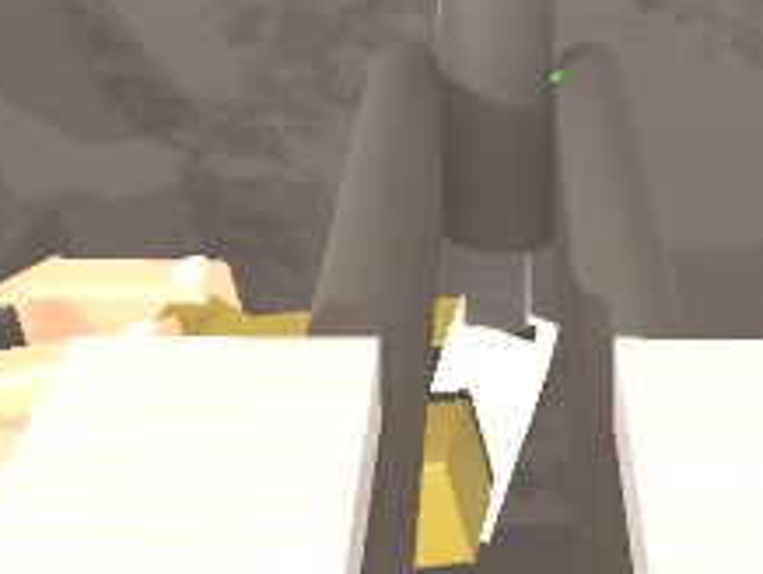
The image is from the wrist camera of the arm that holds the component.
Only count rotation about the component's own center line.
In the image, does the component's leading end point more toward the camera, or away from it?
away
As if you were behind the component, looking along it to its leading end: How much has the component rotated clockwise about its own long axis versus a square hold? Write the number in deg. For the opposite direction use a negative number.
15
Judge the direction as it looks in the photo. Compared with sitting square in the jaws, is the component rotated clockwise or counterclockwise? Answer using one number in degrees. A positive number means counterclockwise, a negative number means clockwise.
-15
